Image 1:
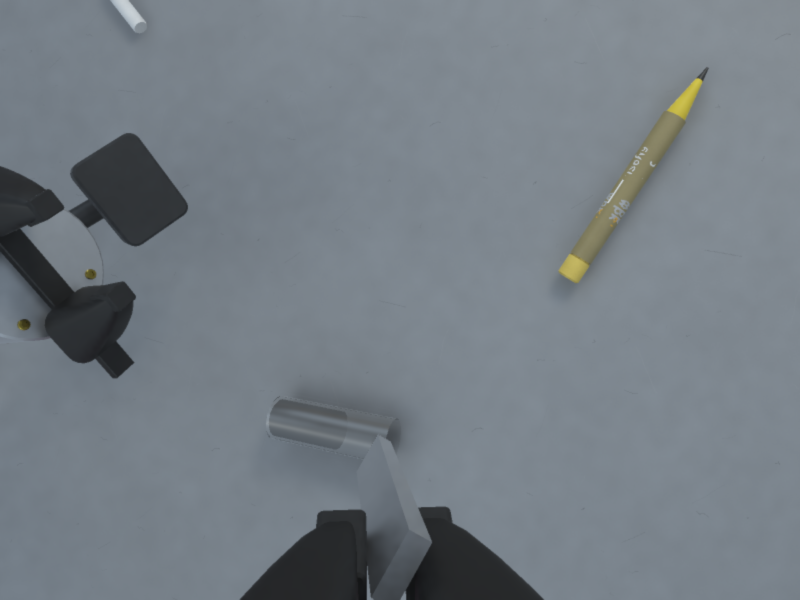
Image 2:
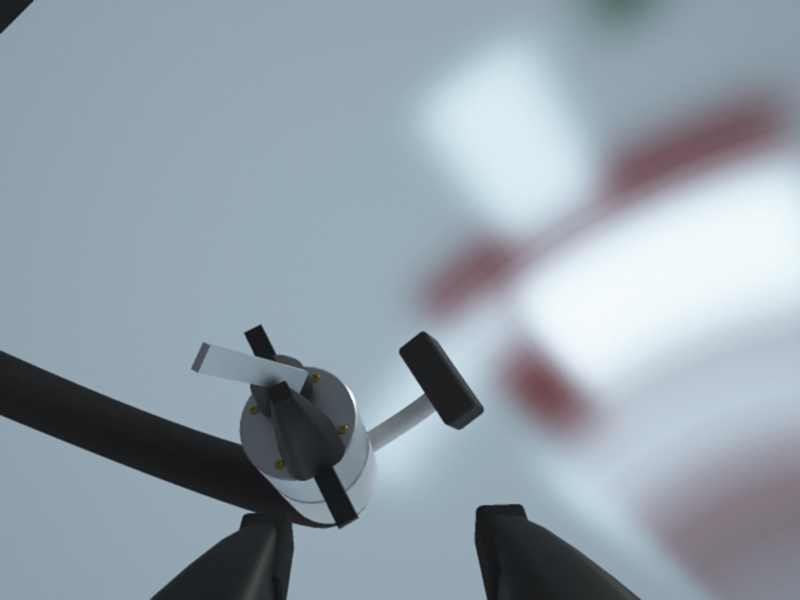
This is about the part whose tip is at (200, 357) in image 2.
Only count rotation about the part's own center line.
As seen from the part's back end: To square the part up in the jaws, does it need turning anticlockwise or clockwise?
anticlockwise
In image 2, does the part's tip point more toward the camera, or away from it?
toward
